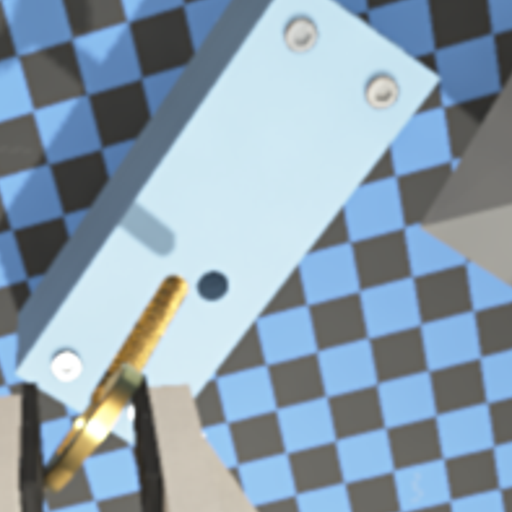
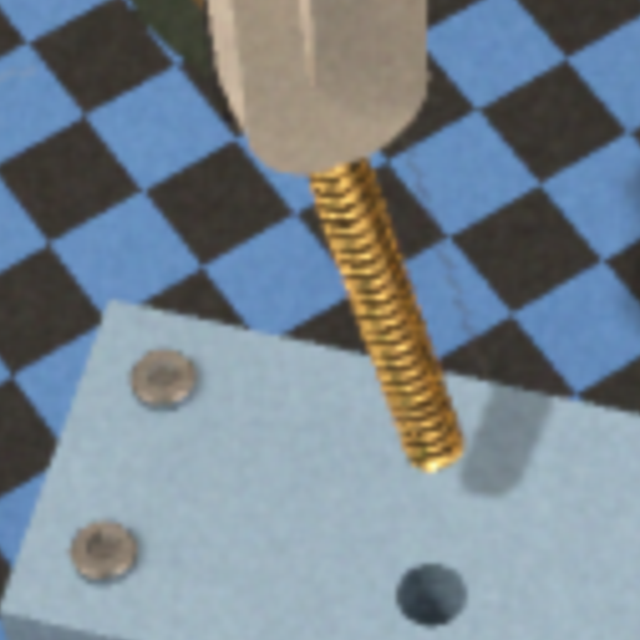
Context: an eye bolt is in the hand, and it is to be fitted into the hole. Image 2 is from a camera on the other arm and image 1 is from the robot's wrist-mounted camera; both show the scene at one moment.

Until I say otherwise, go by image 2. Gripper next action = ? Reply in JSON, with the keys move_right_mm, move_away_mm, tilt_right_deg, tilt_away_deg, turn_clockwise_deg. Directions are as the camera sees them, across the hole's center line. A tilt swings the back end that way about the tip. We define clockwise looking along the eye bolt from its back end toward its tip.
{"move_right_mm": -0.8, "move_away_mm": -6.5, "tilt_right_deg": 13, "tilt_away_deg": -17, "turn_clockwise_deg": 0}
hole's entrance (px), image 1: [212, 286]
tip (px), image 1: [175, 286]
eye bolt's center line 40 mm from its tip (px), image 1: [82, 439]
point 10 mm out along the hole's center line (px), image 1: [220, 310]
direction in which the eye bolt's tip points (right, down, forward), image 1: [0.37, -0.55, 0.75]
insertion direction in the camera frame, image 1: [0.03, -0.47, 0.88]
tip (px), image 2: [436, 452]
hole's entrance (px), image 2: [431, 594]
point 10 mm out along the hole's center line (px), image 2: [427, 518]
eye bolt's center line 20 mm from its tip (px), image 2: [351, 207]
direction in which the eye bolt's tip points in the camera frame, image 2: [0.24, 0.62, 0.74]
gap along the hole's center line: 7 mm
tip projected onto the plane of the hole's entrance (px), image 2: [439, 507]
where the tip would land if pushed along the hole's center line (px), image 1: [171, 269]

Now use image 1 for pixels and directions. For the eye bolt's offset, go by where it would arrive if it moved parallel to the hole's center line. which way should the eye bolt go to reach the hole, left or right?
right
